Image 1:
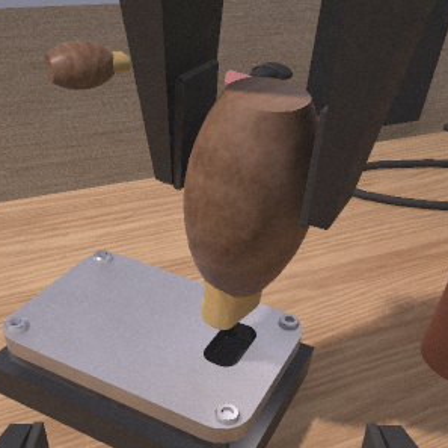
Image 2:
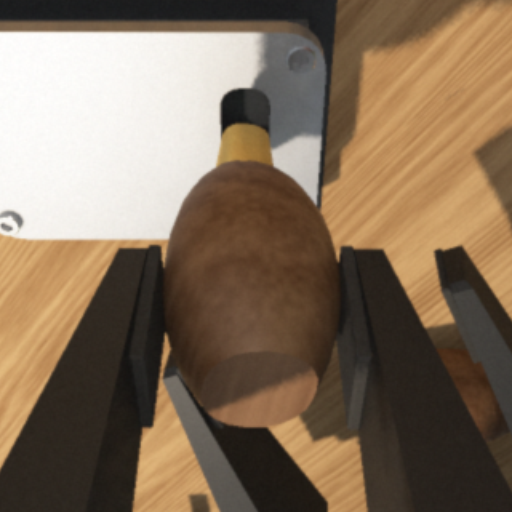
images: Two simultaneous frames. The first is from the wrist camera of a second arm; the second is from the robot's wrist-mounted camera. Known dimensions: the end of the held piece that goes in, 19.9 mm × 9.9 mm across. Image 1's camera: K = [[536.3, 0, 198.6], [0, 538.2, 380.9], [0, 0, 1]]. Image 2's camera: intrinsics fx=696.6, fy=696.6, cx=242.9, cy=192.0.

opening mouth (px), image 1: (230, 343)
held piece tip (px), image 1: (230, 309)
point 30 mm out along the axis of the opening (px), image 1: (241, 255)
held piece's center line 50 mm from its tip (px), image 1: (261, 130)
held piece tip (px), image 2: (239, 161)
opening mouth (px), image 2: (245, 129)
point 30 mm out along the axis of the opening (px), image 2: (243, 212)
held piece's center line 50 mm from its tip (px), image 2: (255, 351)
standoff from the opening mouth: 12.4 mm
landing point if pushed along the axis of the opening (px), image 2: (240, 131)
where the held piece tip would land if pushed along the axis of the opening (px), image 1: (227, 342)
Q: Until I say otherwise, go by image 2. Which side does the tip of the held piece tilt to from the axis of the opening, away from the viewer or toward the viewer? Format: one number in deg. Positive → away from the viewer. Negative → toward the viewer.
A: -2
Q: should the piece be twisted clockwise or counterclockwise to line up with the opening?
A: counterclockwise
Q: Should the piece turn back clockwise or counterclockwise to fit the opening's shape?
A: counterclockwise
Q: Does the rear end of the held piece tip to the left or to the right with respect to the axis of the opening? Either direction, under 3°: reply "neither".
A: right
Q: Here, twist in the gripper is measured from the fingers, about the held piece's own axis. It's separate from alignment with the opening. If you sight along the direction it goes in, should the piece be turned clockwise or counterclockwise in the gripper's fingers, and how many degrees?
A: Counterclockwise, 11 degrees
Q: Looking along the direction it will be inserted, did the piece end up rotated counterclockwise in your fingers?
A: No
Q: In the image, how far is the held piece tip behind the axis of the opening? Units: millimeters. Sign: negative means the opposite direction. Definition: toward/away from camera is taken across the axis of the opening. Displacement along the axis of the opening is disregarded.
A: 0.4
